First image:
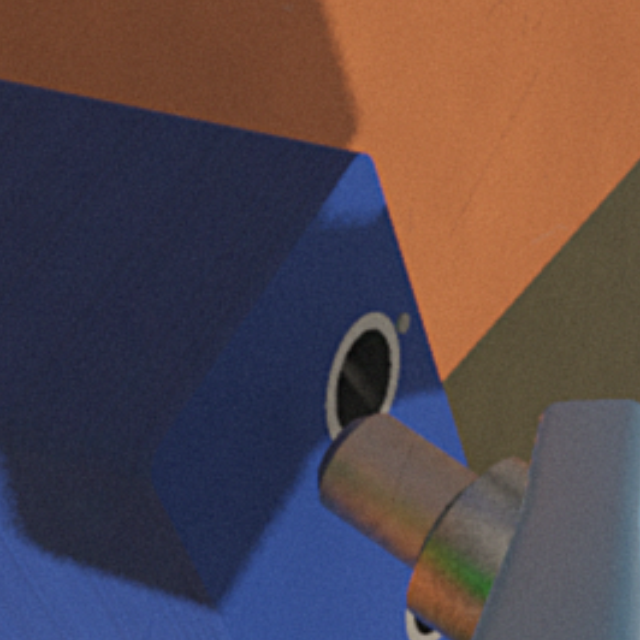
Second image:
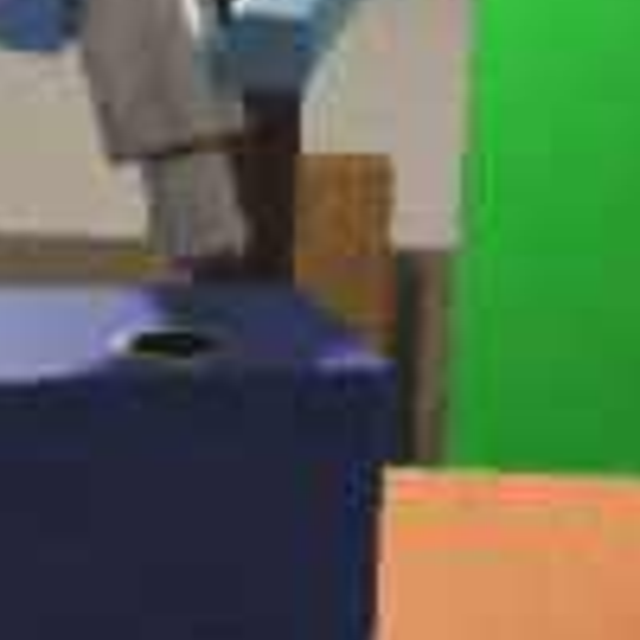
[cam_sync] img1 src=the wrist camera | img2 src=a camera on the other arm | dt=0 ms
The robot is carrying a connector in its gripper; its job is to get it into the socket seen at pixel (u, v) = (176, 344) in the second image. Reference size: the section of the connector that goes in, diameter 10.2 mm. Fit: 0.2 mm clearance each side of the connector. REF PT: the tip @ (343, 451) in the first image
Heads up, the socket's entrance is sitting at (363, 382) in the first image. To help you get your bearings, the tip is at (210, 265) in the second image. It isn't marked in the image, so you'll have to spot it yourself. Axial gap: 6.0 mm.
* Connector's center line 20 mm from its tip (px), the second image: (164, 96)
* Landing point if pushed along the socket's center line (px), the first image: (285, 436)
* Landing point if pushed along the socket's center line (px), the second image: (209, 315)
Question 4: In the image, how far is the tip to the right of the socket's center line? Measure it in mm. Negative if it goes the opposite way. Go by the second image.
3.6
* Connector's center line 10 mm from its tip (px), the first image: (430, 512)
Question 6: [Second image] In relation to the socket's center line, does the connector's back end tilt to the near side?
No
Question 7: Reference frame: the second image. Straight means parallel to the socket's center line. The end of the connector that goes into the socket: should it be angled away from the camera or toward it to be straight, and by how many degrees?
Away from the camera, 11°
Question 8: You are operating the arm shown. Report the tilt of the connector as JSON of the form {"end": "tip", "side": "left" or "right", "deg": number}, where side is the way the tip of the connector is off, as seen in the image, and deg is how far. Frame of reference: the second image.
{"end": "tip", "side": "right", "deg": 17}
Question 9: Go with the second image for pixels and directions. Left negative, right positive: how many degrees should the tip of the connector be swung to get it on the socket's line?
-17°
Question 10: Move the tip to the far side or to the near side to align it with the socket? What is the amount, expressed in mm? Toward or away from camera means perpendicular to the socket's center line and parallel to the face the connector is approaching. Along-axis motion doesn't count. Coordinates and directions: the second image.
Near side, 13.3 mm
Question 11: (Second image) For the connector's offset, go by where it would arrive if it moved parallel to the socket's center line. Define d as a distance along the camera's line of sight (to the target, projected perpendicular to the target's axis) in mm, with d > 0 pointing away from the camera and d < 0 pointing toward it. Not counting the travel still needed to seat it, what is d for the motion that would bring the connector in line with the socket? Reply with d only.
-13.3
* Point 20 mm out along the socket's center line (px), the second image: (180, 158)
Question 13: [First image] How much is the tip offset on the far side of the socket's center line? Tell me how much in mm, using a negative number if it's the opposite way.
-12.1
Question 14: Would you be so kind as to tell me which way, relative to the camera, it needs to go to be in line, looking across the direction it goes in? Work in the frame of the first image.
Away from the camera
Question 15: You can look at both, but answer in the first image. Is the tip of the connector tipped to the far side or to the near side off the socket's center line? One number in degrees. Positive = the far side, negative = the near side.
-4
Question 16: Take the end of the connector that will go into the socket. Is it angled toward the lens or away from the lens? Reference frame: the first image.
Toward the lens
